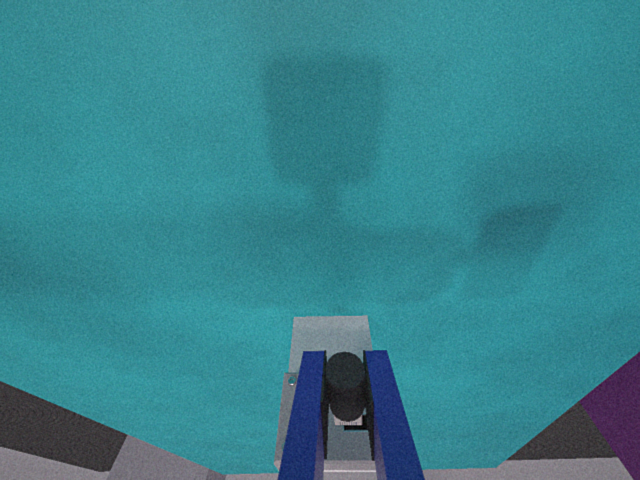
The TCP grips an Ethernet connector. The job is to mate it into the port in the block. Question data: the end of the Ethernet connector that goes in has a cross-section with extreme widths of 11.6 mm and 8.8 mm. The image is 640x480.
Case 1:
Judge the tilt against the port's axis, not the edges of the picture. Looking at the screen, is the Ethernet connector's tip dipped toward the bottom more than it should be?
Yes

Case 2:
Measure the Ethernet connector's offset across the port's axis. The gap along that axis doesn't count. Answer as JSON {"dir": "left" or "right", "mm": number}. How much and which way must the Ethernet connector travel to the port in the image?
{"dir": "right", "mm": 4.6}

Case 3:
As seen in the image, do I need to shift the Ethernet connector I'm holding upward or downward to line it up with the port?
upward

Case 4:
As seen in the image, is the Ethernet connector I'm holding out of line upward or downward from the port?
downward

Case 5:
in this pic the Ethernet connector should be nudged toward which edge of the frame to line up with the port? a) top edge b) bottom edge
a

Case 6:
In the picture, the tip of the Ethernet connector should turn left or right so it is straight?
left
